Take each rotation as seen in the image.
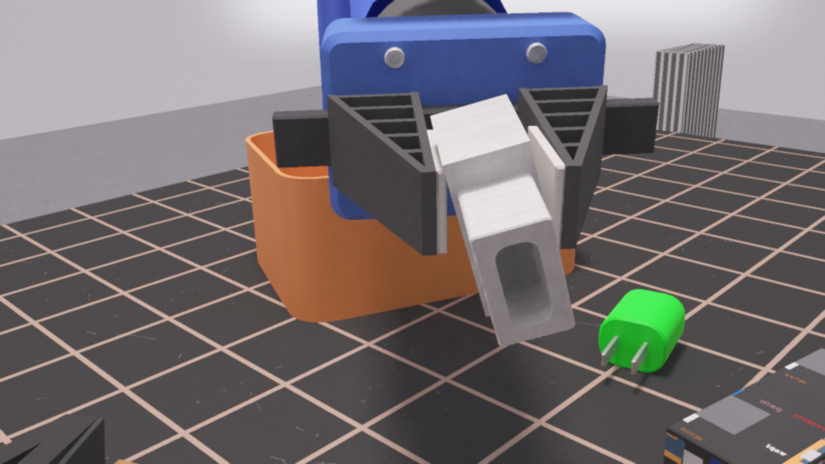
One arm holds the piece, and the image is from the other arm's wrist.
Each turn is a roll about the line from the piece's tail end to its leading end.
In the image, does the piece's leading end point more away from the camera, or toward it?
Toward
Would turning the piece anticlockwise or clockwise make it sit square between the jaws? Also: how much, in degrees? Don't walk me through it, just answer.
14.9° clockwise
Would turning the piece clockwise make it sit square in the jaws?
Yes
